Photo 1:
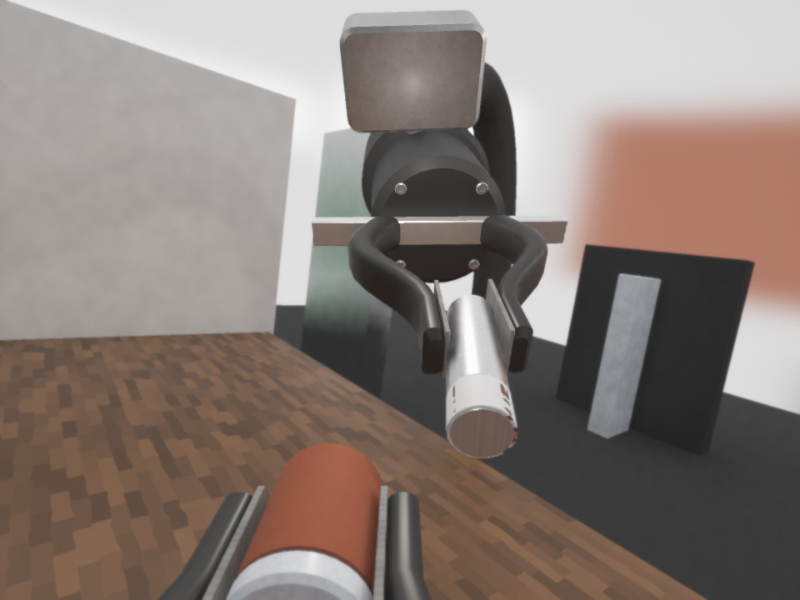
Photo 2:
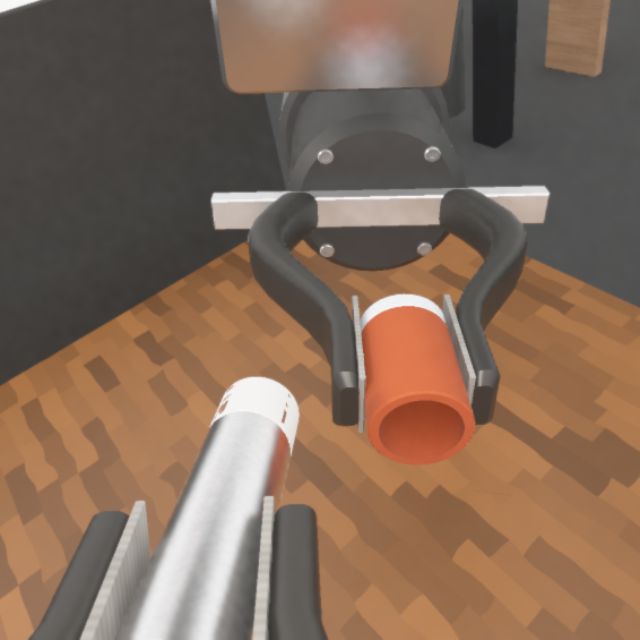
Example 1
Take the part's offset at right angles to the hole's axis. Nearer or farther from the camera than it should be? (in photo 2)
nearer

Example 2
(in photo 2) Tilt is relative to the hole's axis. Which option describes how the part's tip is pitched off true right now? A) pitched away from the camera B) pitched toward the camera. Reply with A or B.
A

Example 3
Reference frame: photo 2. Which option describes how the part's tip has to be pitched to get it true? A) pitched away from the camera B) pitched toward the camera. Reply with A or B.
B

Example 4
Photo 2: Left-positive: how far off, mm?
29.9 mm

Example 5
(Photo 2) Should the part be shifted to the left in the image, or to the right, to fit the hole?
It should be shifted to the right.

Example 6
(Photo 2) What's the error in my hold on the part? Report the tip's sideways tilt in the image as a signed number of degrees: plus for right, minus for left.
5°

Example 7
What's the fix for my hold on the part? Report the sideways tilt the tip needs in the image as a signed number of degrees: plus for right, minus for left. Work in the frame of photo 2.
-5°

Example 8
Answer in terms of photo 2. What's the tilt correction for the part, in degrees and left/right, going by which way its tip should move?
5° left
